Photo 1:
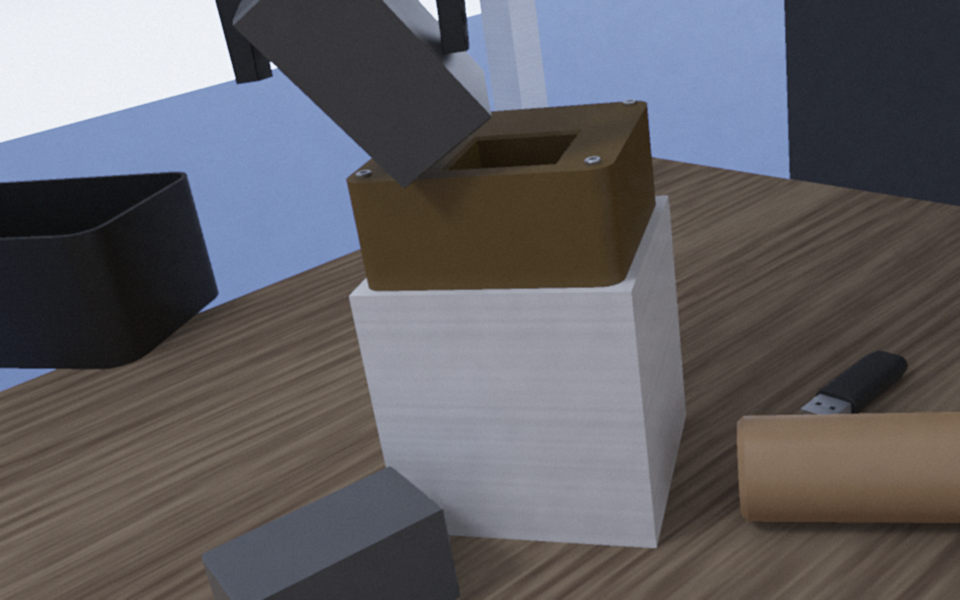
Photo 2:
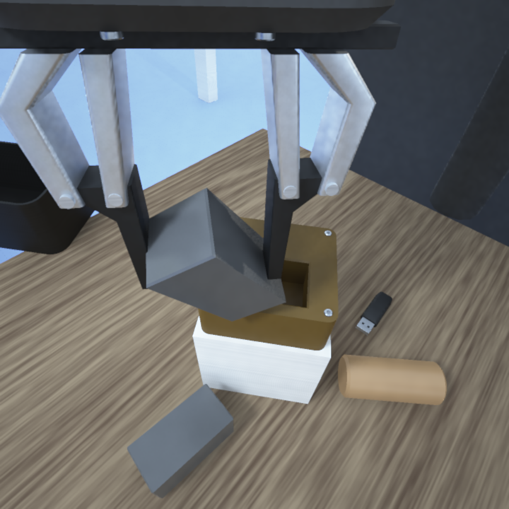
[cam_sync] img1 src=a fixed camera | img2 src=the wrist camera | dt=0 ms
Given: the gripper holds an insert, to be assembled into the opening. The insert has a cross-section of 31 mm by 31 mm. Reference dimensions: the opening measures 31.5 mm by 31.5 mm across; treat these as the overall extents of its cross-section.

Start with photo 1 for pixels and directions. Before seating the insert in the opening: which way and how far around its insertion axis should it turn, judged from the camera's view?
clockwise 16°

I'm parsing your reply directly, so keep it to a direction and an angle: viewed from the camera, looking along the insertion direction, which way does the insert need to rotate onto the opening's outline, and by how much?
clockwise 16°

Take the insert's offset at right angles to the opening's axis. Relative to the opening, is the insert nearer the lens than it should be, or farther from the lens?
Nearer

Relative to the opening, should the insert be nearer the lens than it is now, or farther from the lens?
Farther

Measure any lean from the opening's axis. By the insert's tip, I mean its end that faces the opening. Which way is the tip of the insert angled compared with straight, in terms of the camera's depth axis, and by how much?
Away from the camera, 11°

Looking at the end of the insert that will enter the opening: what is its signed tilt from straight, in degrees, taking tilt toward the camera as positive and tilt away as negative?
-11°

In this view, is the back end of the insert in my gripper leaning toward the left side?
Yes

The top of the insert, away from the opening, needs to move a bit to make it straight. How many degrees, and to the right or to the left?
33° to the right

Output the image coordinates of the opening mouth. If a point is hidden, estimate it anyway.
[512, 149]

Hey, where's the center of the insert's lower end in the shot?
[446, 129]

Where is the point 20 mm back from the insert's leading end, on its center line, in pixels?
[396, 78]

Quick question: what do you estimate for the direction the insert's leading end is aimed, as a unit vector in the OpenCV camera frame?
[0.65, 0.61, 0.46]

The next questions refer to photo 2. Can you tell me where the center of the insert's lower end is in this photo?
[253, 284]

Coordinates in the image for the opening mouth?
[280, 279]

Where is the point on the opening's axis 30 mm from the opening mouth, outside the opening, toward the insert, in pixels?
[286, 243]

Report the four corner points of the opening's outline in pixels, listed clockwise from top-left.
[257, 255], [309, 262], [306, 306], [248, 298]

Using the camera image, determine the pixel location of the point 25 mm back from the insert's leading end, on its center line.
[228, 268]

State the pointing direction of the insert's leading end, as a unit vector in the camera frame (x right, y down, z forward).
[0.47, 0.37, 0.80]

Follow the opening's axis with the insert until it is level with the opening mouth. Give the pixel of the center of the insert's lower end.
[253, 296]

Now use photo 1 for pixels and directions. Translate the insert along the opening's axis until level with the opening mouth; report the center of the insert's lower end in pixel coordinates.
[452, 167]

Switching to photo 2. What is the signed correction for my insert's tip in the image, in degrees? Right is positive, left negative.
-28°

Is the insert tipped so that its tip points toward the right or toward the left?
Its tip points toward the right.
